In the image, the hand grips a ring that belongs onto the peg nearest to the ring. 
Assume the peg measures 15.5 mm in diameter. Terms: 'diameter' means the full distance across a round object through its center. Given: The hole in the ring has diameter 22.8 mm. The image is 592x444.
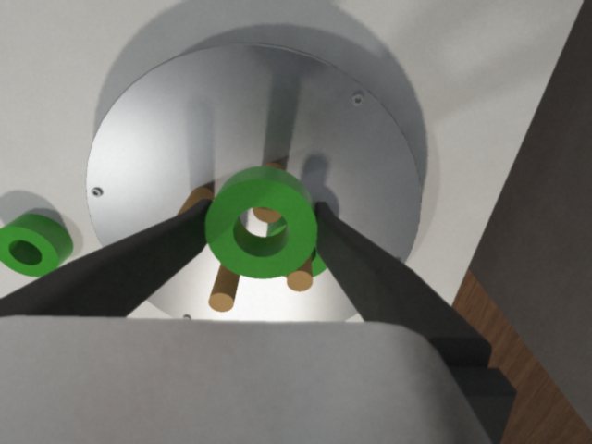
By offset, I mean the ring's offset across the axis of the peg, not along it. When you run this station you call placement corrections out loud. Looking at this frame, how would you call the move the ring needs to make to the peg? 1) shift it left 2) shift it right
2

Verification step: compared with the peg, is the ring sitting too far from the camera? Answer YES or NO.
NO

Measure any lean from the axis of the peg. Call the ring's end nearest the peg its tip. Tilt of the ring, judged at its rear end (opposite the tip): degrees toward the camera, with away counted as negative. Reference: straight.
4.9°

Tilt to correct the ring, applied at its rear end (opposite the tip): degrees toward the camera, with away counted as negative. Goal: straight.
-4.9°

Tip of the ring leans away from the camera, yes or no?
Yes
